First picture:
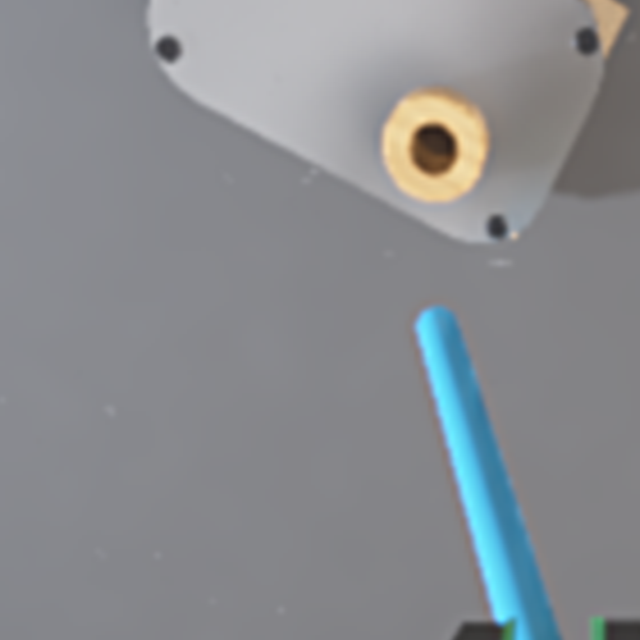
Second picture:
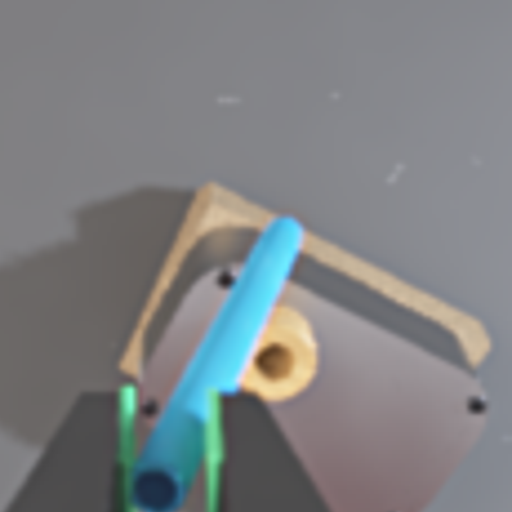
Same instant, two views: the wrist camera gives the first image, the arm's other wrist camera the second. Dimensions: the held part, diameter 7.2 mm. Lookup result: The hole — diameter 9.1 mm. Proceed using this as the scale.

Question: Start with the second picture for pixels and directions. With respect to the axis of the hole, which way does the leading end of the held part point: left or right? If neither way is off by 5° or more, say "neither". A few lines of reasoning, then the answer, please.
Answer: Leading end at (282, 235)
50 mm back along its center line: (246, 307)
If it were straight, that would be at (303, 341)
The difference has a component of 49.9 px left
At about 6.12 px/mm, that's 49.9 / 6.12 = 8.2 mm
Its tail end leans asin(8.2 / 50) = 9° that way, so its leading end points right
=> Right

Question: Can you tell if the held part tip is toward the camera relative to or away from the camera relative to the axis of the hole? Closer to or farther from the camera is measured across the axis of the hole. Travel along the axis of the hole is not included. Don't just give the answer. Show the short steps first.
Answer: Leading end at (282, 235), hole at (274, 362)
Gap along the axis ≈ 3.7 mm
Pushed straight in, it lands at (281, 228)
Its miss has a component of 130.6 px toward the camera
Scale that way ≈ 4.54 px/mm
Offset = 130.6 / 4.54 = 28.8 mm
=> Toward

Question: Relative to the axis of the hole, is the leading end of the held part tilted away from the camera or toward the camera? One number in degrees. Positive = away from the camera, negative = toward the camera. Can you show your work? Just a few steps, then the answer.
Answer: Leading end at (282, 235)
50 mm back along its center line: (246, 307)
If it were straight, that would be at (303, 341)
The difference has a component of 40.2 px toward the camera
At about 5.59 px/mm, that's 40.2 / 5.59 = 7.2 mm
Its tail end leans asin(7.2 / 50) = 8° that way, so its leading end points away from the camera
=> 8

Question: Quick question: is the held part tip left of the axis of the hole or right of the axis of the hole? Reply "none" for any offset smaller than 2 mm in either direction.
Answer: Right

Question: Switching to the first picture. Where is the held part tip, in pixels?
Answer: (438, 326)

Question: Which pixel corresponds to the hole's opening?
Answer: (433, 149)

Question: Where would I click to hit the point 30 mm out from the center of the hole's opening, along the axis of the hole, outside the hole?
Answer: (418, 185)

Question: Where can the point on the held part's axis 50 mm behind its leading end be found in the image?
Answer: (477, 455)

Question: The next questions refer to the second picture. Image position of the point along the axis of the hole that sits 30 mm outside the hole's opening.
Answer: (284, 430)

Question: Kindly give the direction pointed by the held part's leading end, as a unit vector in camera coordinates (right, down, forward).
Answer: [0.20, -0.42, 0.89]

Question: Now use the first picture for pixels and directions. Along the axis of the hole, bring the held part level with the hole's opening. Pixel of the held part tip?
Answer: (440, 320)
